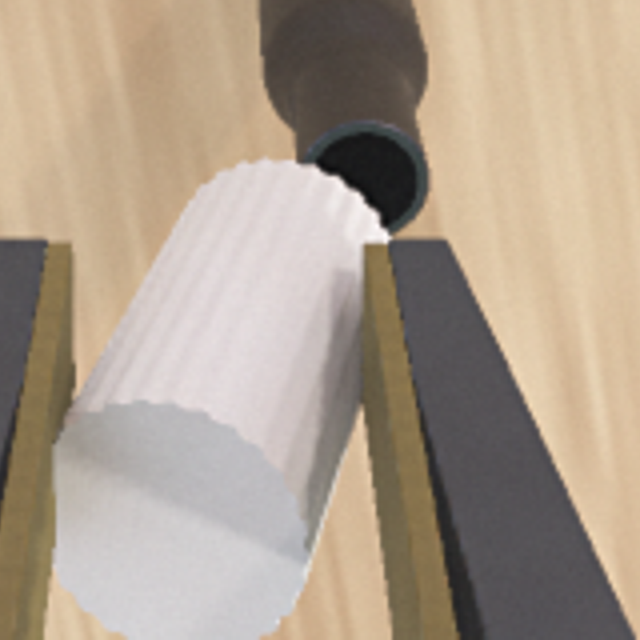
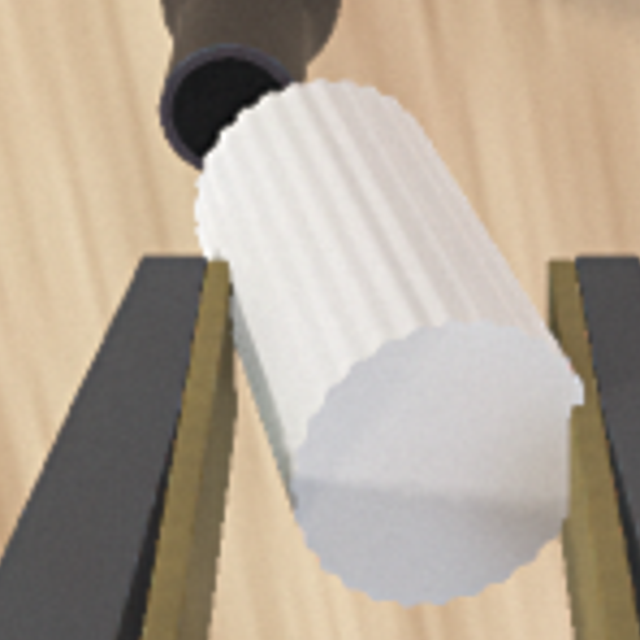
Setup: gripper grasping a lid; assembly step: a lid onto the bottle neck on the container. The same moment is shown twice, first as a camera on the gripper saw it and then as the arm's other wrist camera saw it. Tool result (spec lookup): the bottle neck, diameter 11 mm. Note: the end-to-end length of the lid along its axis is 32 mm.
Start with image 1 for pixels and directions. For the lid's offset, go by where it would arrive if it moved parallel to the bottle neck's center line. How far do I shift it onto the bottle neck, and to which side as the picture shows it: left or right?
7.0 mm to the right
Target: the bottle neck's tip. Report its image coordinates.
(364, 182)
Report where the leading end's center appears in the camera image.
(285, 263)
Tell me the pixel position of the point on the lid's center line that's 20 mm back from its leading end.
(217, 417)
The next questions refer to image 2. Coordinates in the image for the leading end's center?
(317, 195)
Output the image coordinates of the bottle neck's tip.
(230, 112)
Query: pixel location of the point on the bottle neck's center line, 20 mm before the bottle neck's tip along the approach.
(206, 247)
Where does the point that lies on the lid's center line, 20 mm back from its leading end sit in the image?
(391, 350)
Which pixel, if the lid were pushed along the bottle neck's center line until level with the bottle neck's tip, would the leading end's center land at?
(323, 112)
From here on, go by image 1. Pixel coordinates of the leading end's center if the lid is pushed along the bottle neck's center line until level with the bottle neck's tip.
(279, 182)
